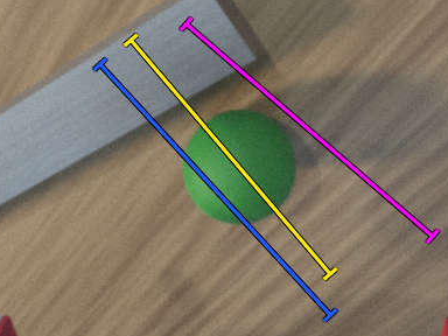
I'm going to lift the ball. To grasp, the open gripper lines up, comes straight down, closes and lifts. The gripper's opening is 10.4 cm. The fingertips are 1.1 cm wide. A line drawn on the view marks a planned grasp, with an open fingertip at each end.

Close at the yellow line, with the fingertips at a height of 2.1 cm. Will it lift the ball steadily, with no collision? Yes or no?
Yes
